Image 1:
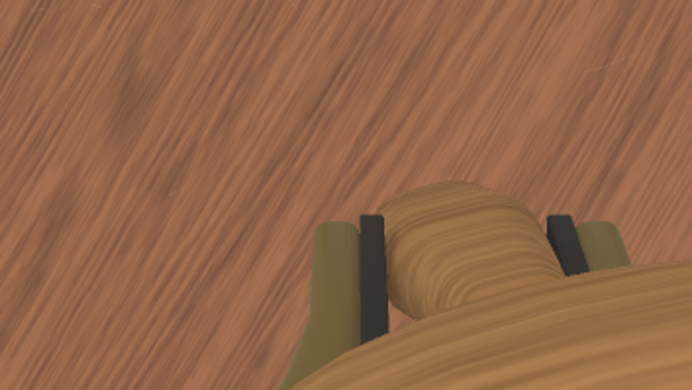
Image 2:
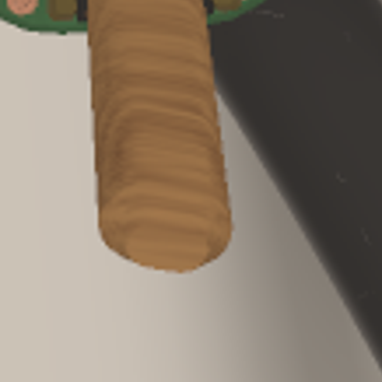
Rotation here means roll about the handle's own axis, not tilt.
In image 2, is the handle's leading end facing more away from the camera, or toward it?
Toward
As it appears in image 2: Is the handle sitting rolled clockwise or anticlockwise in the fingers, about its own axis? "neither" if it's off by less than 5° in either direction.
Clockwise
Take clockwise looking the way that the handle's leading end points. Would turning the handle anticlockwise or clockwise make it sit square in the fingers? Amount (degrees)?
Clockwise, 14°
